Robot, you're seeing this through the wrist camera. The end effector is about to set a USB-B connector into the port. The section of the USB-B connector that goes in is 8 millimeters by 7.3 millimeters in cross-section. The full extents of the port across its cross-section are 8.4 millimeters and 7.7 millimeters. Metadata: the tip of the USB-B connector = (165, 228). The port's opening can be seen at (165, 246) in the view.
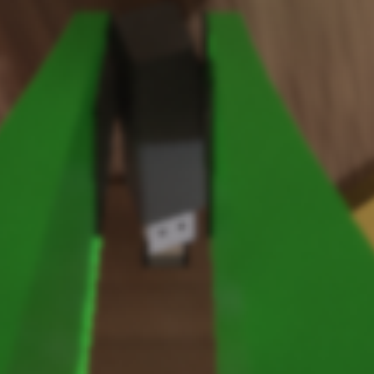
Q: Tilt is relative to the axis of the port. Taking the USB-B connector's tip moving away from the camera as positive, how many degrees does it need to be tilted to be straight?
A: 3°
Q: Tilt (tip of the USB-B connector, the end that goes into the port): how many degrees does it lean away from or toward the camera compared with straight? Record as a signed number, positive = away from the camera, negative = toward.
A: -3°
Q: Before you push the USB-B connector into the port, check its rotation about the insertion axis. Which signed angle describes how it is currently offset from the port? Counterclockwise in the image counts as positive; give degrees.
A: +19°
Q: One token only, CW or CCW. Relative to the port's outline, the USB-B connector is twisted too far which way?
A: CCW
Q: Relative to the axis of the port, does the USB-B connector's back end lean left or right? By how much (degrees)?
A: left, 1°
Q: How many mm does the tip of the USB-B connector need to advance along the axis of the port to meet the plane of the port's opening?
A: 6.8 mm
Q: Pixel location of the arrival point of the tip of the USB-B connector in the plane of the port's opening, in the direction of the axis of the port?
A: (166, 245)
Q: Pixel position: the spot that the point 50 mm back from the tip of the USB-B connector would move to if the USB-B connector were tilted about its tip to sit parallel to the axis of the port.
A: (160, 56)
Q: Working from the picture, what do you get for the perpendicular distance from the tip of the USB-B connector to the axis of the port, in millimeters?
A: 0.1 mm
